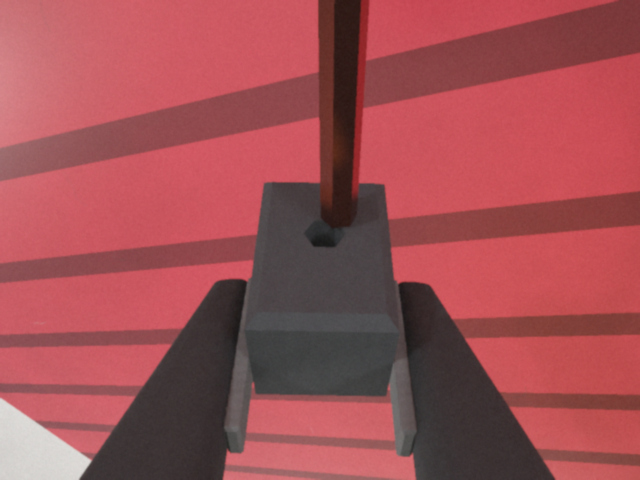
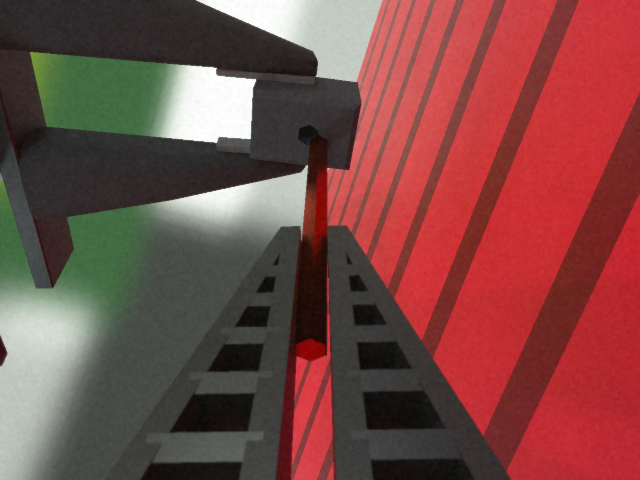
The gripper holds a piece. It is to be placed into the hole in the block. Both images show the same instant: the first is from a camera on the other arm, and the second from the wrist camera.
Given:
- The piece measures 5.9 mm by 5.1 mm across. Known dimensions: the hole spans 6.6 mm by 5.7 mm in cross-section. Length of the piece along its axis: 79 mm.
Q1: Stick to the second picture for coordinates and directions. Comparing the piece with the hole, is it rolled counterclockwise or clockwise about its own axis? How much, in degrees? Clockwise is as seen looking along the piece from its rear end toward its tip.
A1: Counterclockwise, 8°

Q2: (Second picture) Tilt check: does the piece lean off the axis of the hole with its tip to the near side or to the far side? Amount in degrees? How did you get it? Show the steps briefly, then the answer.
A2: If it were straight, the piece would be seen about 24° from end-on
It's seen about 23° from end-on
Its rear end leans 24 - 23 = 1° to the near side, so its tip points to the far side
So: Far side, 1°

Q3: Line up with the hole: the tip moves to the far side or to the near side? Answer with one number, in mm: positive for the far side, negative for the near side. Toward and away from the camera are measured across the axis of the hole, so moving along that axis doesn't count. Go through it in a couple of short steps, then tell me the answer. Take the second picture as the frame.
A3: The second picture: tip at [318, 144], hole at [308, 135]
The first picture: tip at [338, 217], hole at [324, 233]
Let g be the gap along the axis, d the offset away from the second picture's camera, and s the offset to the right in the second picture
s ≈ 3.2 mm
In the second picture it looks 2.2 mm out along the axis: 0.39 g + 0.92 d - 0.03 s = 2.2
In the first picture it looks 2.6 mm out along the axis: 0.69 g + 0.06 d + 0.72 s = 2.6
Solving: g = 0.2 mm, d = 2.4 mm
So: -2.4

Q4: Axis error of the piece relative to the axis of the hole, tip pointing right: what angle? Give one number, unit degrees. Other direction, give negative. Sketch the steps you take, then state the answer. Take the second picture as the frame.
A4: Tip at [318, 144]
50 mm back along its center line: [314, 242]
If it were straight, that would be at [316, 245]
The difference has a component of 1.7 px left
At about 4.93 px/mm, that's 1.7 / 4.93 = 0.3 mm
Its rear end leans asin(0.3 / 50) = 0° that way
So: 0
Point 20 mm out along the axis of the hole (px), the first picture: [326, 125]
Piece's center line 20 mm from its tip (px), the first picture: [341, 110]
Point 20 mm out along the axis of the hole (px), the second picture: [306, 166]
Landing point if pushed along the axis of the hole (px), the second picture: [318, 143]
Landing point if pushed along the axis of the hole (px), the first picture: [338, 218]
